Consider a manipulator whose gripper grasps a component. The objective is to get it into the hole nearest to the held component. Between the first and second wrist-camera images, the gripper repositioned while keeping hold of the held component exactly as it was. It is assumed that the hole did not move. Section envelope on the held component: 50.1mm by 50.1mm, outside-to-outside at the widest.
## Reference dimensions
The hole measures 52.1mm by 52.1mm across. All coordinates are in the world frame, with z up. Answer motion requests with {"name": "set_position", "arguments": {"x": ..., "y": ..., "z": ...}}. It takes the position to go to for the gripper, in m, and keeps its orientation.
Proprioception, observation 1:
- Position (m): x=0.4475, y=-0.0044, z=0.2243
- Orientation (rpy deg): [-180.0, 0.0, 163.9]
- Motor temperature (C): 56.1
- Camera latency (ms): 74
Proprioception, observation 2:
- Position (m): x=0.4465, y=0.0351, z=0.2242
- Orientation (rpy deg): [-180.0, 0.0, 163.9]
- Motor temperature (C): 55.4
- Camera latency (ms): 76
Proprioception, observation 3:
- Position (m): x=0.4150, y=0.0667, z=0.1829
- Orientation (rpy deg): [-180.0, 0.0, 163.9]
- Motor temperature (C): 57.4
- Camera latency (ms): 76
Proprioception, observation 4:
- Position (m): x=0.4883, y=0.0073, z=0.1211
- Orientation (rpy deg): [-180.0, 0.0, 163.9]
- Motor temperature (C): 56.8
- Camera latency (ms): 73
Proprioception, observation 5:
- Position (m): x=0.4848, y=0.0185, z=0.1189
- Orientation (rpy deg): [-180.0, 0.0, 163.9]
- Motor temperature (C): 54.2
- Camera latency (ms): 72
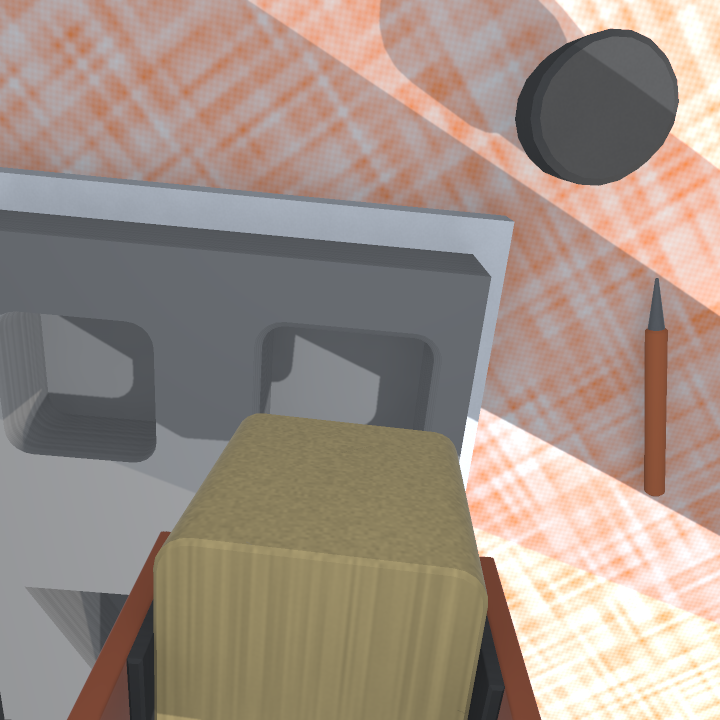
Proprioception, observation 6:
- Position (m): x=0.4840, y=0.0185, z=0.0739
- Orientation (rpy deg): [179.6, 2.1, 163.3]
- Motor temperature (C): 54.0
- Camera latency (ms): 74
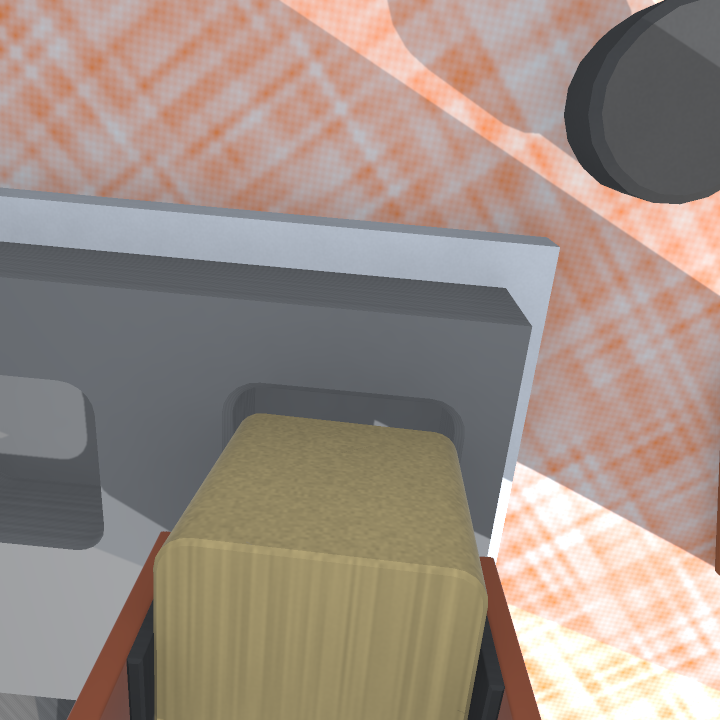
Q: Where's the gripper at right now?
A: x=0.4840, y=0.0185, z=0.0739
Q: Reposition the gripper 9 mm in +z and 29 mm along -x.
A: {"name": "set_position", "arguments": {"x": 0.4550, "y": 0.0185, "z": 0.0829}}
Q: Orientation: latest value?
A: [179.6, 2.1, 163.3]
